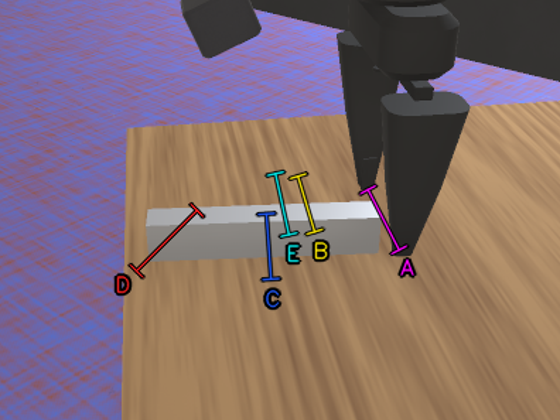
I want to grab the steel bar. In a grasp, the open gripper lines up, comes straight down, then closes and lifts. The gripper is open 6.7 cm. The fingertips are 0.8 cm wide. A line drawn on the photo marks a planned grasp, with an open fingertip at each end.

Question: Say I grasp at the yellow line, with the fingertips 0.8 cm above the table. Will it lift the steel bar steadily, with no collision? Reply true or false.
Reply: false
